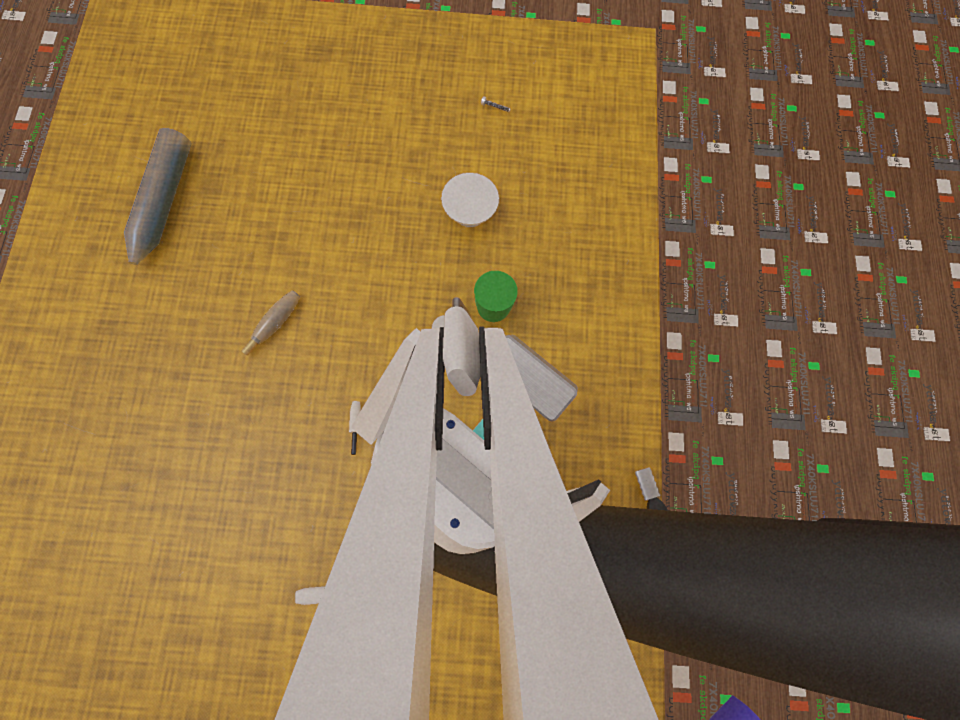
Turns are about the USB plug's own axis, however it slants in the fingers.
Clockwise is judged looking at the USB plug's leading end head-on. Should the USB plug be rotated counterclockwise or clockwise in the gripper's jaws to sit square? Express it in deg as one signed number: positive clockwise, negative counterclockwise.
-30
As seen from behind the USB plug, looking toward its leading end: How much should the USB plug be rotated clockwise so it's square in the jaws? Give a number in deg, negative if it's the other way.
30
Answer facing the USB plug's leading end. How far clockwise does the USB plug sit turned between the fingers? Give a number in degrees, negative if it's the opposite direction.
30
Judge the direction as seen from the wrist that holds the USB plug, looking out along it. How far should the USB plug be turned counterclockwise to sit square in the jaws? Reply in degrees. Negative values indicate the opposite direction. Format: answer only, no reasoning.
-30
